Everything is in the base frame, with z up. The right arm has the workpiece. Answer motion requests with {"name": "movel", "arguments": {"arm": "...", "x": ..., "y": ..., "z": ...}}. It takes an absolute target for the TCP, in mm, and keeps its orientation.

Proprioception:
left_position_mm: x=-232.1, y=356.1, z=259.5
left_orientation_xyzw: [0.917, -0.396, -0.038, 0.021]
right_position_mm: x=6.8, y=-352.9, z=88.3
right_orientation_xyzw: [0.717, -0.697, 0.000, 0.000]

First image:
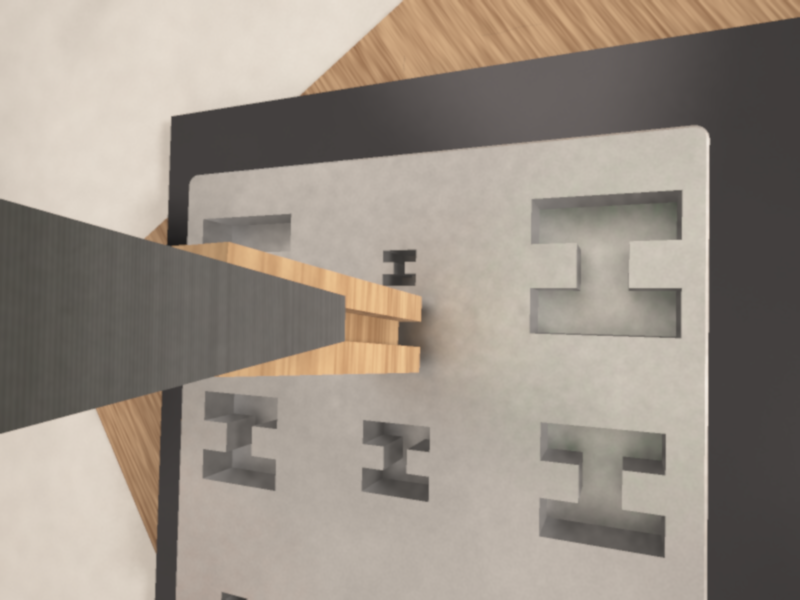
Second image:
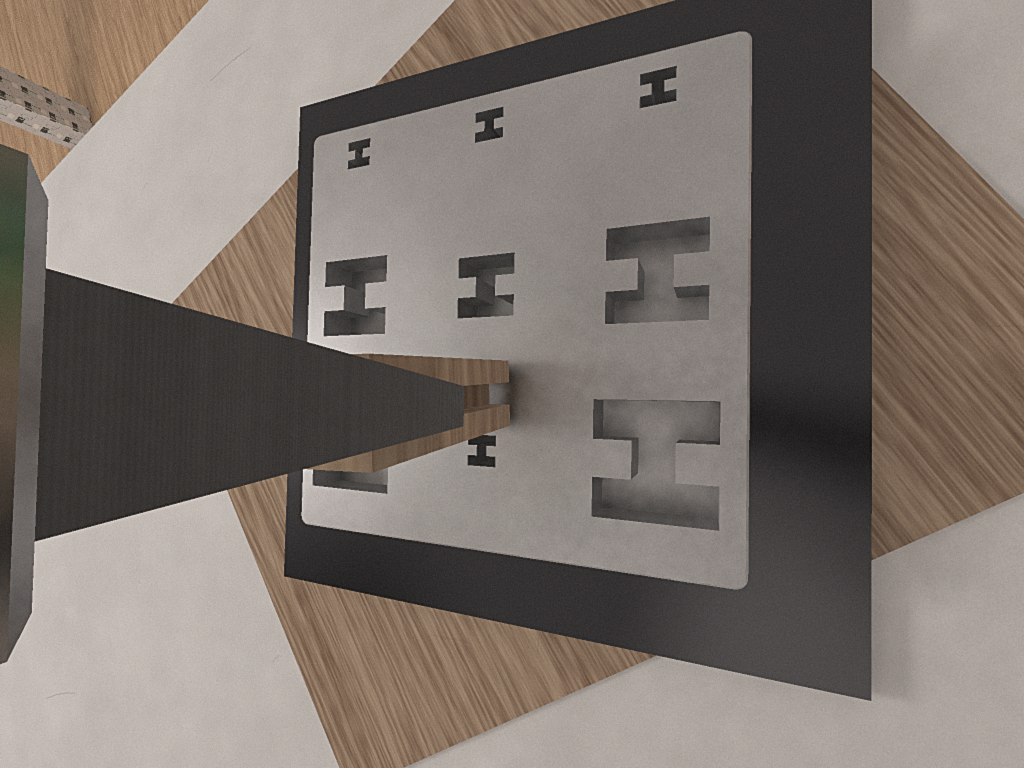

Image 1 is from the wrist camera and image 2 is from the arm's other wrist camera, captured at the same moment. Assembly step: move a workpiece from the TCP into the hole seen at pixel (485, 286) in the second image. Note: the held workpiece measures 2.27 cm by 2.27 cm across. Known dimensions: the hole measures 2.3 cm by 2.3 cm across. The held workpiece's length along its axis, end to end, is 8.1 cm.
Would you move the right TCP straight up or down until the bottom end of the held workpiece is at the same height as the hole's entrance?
{"name": "movel", "arguments": {"arm": "right", "x": 6.8, "y": -352.9, "z": 82.6}}

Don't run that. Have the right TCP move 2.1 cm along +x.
{"name": "movel", "arguments": {"arm": "right", "x": 27.8, "y": -352.9, "z": 88.3}}
